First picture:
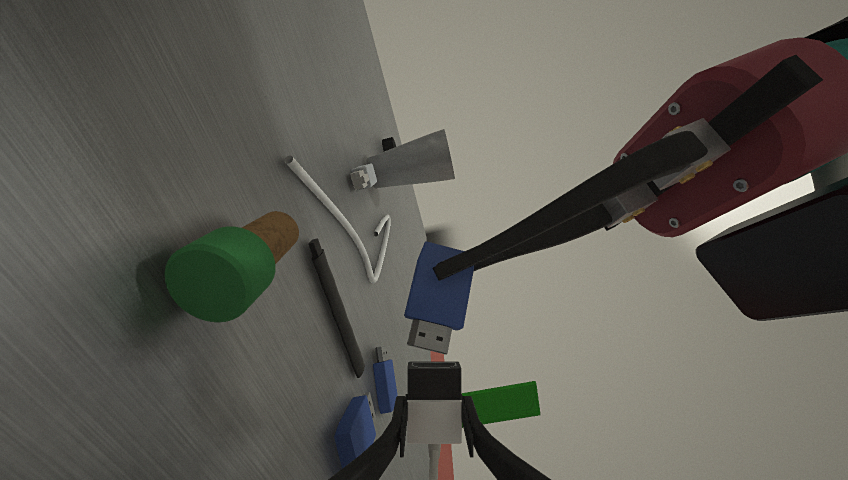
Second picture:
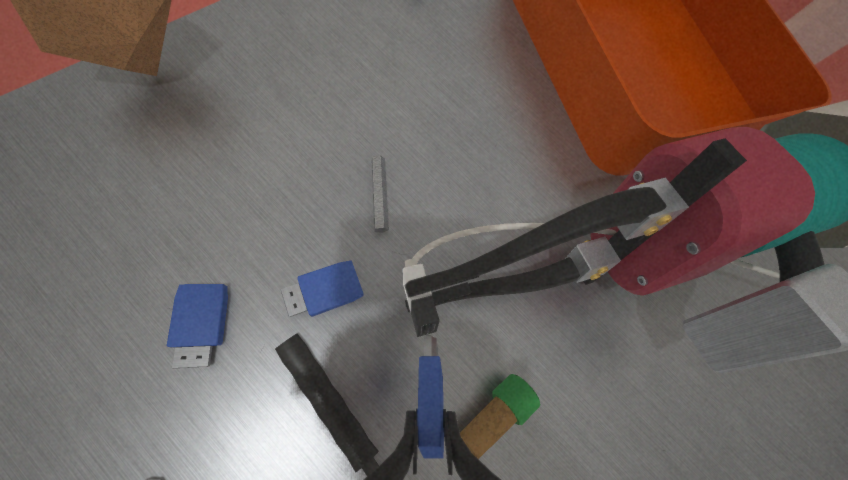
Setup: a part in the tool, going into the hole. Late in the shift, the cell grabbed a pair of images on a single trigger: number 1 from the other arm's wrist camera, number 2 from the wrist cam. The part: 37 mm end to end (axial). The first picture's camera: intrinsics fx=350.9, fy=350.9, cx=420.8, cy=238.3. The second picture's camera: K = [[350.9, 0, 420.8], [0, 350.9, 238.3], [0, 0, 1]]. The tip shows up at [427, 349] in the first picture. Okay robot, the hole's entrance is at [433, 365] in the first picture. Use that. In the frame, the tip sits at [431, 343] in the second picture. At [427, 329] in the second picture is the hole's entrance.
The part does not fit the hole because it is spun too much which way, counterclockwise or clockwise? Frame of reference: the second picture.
counterclockwise

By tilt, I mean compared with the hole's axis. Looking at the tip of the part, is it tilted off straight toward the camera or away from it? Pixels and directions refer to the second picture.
Away

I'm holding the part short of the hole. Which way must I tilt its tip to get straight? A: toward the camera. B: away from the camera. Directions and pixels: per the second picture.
A

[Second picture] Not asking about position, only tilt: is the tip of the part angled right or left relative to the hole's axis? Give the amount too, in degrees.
Right, 15 degrees

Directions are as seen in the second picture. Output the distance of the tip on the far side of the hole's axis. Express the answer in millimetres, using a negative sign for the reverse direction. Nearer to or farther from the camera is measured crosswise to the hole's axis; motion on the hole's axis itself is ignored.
2.3
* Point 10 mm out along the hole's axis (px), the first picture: [433, 335]
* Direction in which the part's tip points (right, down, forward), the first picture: [-0.22, 0.91, -0.35]
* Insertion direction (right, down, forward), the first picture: [0.00, 1.00, -0.07]
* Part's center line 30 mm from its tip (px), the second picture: [431, 429]
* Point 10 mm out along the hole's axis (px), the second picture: [435, 355]
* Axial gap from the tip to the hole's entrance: 5.1 mm
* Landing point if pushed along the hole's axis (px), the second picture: [427, 330]
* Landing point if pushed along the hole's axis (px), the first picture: [427, 365]
